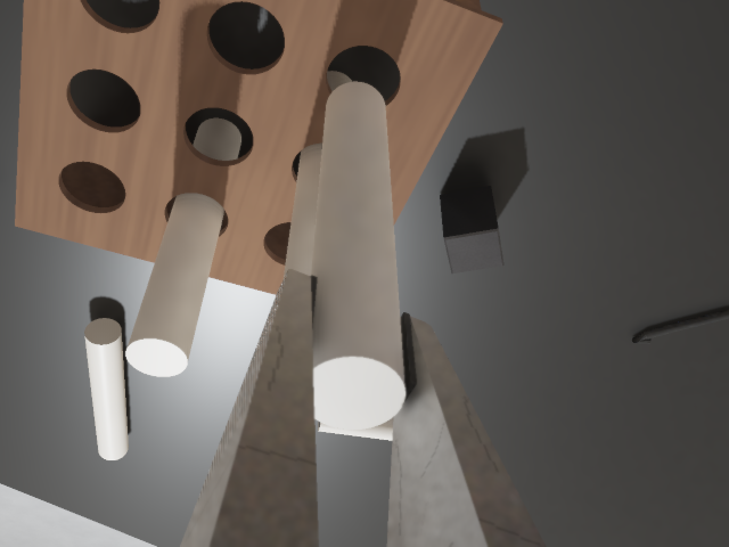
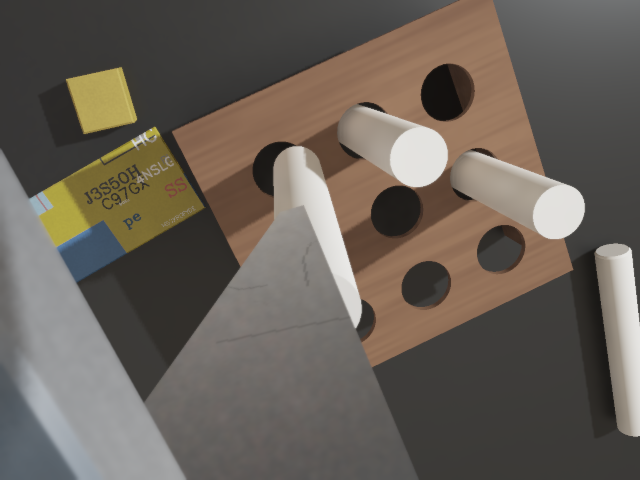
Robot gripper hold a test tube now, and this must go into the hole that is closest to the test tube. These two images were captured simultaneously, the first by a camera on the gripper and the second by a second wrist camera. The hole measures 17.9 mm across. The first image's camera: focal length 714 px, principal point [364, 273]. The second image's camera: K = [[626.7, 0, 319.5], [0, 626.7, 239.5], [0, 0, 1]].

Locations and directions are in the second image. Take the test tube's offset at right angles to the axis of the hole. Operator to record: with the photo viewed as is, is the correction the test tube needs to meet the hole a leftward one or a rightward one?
Leftward

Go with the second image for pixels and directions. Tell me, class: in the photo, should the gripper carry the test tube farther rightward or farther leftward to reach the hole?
It should carry it farther leftward.

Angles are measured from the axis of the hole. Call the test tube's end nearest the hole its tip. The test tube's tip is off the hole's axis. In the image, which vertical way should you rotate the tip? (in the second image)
Down

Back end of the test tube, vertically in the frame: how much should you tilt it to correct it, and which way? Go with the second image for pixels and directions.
4°, up

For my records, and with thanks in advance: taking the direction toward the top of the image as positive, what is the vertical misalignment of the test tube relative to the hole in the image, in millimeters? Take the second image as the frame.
+1.5 mm

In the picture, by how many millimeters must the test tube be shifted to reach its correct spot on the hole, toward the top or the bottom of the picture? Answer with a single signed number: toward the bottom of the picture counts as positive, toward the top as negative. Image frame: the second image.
+1.5 mm

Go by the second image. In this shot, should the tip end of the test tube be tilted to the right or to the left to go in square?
It should be tilted to the left.

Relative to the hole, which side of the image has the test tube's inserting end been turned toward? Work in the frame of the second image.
Right
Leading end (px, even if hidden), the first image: [355, 108]
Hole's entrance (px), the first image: [363, 80]
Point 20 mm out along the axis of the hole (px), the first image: [361, 127]
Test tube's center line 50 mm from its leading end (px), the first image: [354, 225]
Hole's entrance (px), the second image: [281, 170]
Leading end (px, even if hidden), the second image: [297, 168]
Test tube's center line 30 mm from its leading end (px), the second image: [301, 198]
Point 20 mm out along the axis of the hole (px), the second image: [290, 183]
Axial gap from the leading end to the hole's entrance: 6.2 mm
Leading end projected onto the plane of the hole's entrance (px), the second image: [294, 165]
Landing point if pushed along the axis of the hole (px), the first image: [356, 94]

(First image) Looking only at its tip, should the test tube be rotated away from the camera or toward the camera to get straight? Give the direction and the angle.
Toward the camera, 8°
